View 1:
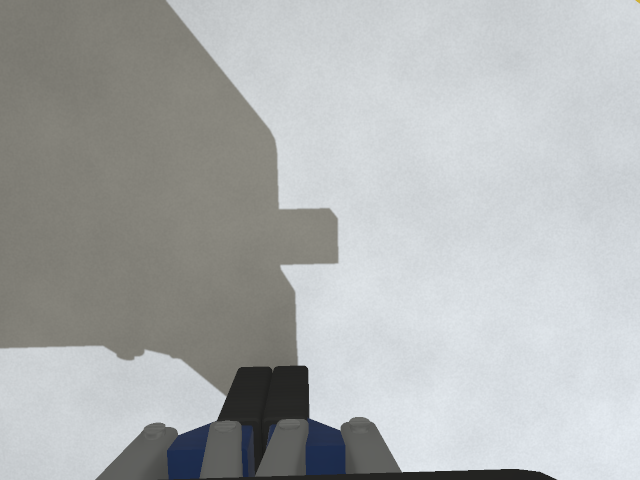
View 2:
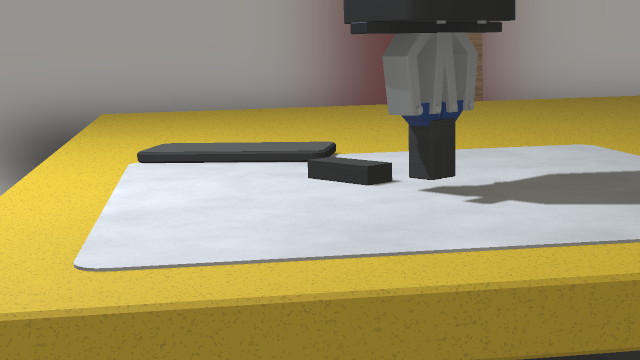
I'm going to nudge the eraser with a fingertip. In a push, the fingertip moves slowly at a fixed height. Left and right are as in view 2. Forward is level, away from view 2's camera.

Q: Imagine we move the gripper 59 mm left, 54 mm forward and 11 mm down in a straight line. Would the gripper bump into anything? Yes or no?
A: Yes
